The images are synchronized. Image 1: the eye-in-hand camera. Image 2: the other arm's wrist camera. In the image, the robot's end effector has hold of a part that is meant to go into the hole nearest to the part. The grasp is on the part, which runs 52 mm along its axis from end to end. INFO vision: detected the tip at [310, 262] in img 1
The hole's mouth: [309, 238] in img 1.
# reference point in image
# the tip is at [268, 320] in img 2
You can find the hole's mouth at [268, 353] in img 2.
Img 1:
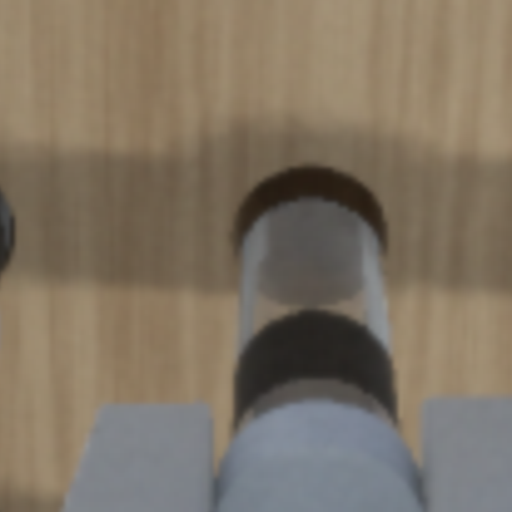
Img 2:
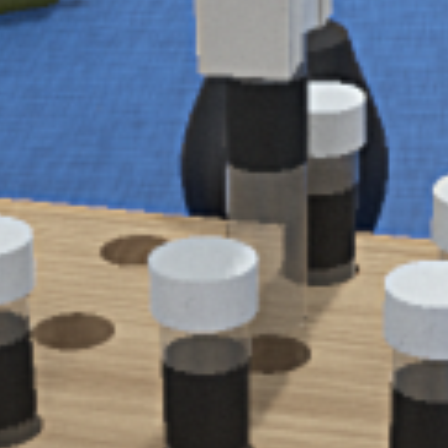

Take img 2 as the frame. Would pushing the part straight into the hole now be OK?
Yes. It's lined up and straight, so slide it straight in.

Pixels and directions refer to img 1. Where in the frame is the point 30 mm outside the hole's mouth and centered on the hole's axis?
[313, 377]

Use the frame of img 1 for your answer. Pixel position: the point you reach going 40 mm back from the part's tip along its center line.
[316, 465]

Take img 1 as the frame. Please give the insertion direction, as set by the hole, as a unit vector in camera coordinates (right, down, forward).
[0.12, -0.38, 0.92]

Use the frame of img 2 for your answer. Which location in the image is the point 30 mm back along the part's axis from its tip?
[266, 127]

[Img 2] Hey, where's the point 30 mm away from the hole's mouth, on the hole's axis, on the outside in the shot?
[266, 164]

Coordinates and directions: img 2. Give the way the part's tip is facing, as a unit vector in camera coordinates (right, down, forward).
[0.03, 0.86, 0.51]

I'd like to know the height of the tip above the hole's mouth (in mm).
6 mm

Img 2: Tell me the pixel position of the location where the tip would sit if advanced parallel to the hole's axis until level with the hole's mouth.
[268, 353]

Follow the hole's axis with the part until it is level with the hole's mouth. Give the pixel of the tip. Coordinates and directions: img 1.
[309, 238]

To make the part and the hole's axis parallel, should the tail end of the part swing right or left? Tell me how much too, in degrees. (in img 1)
left, 0.1 deg
